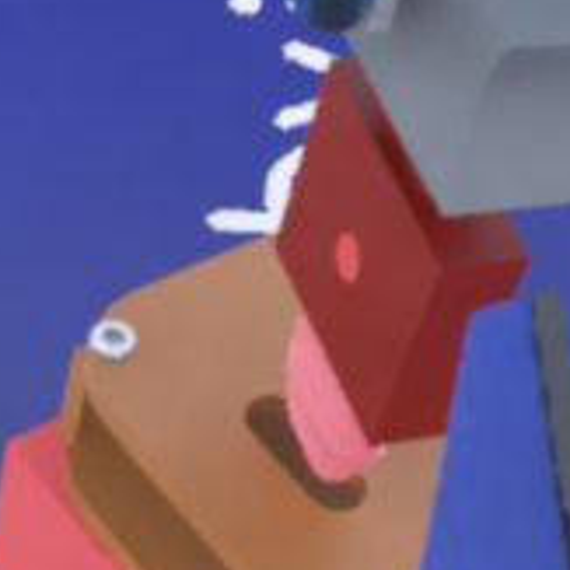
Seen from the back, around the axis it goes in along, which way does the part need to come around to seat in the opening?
Counterclockwise
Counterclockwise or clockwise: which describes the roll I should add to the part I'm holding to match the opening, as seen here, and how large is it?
Counterclockwise, 19.1°.
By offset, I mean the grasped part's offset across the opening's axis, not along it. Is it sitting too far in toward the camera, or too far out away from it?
Too far out away from it
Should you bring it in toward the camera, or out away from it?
In toward the camera
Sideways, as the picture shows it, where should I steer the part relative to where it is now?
Further left
